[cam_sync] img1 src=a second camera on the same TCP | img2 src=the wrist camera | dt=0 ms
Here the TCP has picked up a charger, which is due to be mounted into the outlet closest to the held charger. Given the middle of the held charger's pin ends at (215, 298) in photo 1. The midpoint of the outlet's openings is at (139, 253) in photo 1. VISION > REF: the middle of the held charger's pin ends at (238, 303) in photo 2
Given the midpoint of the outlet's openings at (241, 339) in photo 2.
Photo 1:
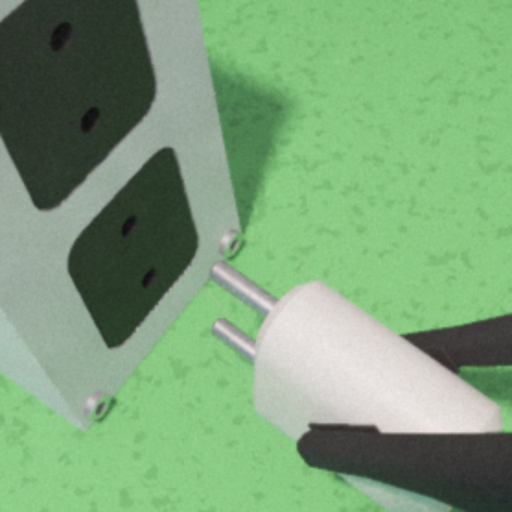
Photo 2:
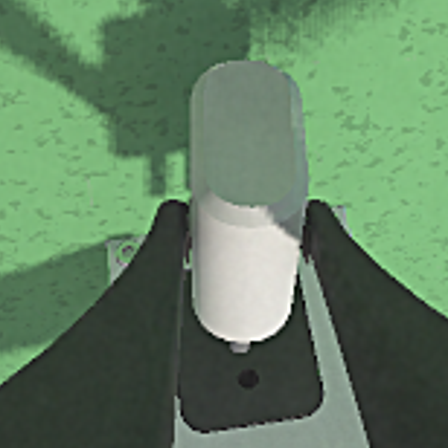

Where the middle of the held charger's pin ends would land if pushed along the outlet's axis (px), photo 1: (139, 253)
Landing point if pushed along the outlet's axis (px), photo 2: (242, 339)
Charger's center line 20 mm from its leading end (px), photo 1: (296, 356)
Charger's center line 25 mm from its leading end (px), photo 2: (242, 240)
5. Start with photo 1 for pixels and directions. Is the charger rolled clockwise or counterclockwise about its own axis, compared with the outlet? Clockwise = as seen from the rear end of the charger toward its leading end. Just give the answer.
Clockwise
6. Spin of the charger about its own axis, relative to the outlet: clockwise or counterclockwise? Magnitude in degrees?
Clockwise, 7°
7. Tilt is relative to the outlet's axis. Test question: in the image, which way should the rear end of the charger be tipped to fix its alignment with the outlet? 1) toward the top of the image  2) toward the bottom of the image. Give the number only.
1
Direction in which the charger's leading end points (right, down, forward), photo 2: [0.00, 0.65, 0.76]
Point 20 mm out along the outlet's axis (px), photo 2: (238, 302)
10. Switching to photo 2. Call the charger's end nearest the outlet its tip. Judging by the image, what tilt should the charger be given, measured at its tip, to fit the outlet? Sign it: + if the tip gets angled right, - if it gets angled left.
4°
